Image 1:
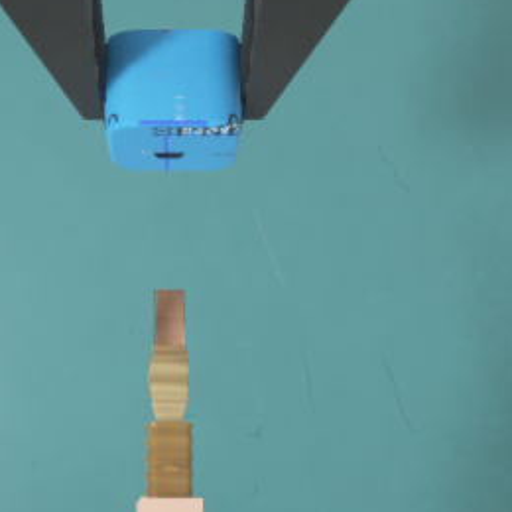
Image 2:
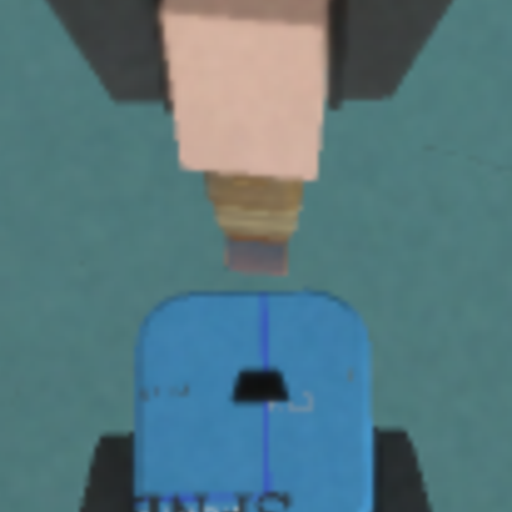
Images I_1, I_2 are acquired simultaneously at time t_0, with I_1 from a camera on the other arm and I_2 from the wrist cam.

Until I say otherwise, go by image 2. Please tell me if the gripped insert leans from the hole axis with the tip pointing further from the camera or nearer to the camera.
Further

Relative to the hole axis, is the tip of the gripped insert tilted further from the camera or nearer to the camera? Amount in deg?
Further, 7°

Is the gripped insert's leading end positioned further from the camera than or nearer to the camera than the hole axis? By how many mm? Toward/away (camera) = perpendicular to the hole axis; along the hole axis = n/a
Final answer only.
Further, 3.0 mm

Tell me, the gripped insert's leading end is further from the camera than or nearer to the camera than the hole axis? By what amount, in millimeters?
Further, 3.0 mm

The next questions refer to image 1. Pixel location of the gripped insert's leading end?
(168, 291)

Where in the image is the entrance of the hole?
(169, 155)

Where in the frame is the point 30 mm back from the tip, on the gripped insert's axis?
(169, 468)

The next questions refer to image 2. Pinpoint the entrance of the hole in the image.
(260, 386)

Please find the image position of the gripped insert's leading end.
(258, 257)

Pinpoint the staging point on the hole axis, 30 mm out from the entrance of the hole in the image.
(257, 259)

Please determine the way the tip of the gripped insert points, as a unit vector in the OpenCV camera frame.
[0.02, 0.19, 0.98]

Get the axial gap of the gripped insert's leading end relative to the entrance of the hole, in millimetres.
23.4 mm

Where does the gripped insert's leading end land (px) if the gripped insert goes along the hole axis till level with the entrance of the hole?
(260, 356)

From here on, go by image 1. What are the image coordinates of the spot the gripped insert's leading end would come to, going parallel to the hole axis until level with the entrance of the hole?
(168, 160)
